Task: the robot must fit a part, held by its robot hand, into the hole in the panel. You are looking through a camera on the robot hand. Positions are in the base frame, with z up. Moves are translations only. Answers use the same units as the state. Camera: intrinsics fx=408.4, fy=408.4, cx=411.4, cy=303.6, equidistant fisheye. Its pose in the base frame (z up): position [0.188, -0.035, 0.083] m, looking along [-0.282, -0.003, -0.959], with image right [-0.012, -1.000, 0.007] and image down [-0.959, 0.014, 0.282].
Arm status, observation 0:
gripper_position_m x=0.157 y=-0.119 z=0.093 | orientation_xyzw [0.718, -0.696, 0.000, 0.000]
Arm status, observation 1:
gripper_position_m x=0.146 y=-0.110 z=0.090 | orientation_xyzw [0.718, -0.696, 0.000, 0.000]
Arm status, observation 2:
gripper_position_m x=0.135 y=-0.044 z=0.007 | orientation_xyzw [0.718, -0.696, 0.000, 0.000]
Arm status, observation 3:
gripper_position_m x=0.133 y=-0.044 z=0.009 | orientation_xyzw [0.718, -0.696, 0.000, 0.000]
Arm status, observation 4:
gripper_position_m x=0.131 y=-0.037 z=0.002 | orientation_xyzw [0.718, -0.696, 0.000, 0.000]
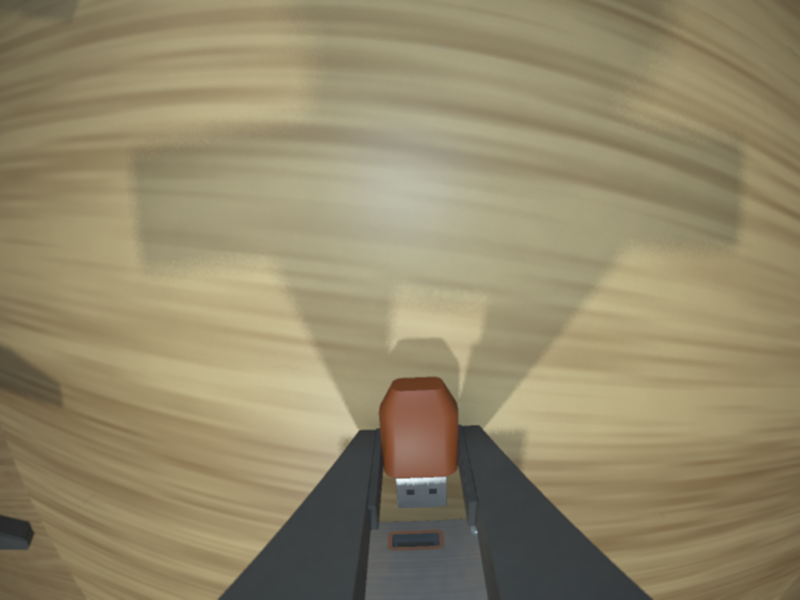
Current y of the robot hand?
-0.037 m

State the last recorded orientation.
[0.718, -0.696, 0.000, 0.000]

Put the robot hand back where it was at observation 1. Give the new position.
x=0.146 y=-0.110 z=0.090
